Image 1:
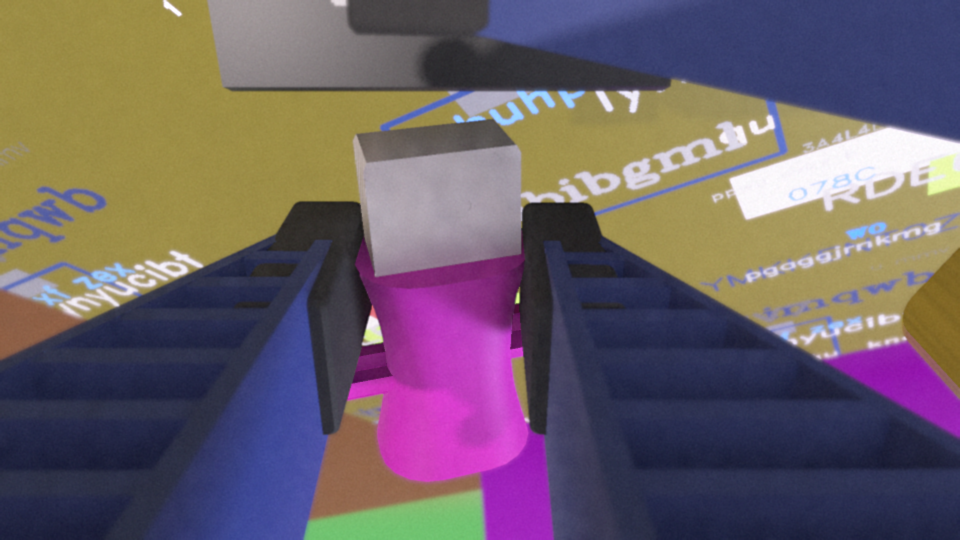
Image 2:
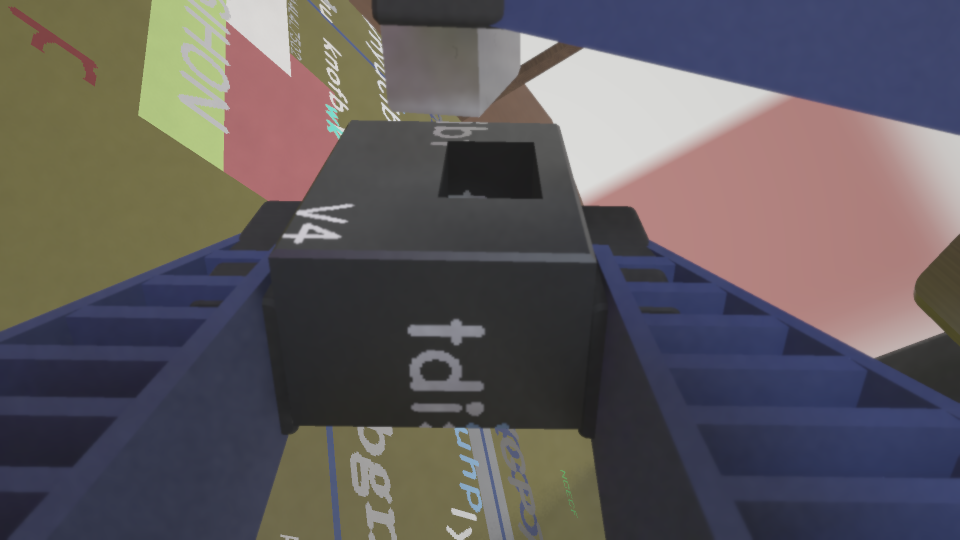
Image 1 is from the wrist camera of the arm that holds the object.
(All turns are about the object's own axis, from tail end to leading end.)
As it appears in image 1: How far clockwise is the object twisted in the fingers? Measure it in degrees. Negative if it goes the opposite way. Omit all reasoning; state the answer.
-15
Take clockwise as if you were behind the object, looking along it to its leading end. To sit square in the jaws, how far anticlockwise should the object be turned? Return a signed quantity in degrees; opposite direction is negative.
15
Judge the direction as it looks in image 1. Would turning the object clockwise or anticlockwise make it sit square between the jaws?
Clockwise
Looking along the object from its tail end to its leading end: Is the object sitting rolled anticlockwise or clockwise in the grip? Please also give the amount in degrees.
15° clockwise
